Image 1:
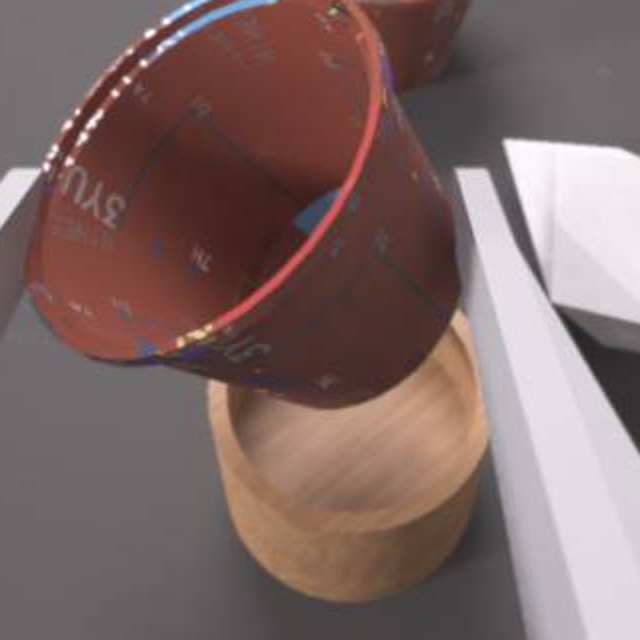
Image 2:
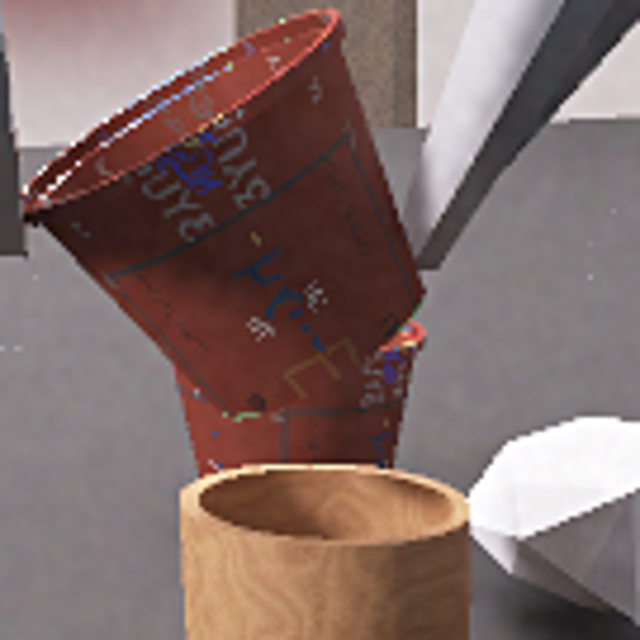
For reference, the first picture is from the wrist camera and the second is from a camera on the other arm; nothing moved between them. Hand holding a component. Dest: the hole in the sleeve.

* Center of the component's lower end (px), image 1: (352, 286)
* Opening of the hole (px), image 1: (351, 386)
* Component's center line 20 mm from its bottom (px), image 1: (266, 213)
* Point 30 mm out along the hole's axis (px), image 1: (353, 274)
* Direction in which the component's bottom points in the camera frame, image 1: [0.52, 0.55, 0.65]
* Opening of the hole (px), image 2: (327, 501)
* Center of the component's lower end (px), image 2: (321, 348)
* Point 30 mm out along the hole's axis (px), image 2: (324, 281)
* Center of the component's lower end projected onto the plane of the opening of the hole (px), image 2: (323, 493)
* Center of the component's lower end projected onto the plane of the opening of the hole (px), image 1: (351, 359)

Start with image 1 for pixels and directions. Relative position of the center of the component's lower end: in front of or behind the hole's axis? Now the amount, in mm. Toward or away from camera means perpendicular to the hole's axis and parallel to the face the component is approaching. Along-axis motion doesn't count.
4 mm behind

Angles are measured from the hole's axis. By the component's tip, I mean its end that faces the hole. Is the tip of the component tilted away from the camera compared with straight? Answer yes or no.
yes

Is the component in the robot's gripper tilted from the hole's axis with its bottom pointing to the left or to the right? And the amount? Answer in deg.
31 deg right

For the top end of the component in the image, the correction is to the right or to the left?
right
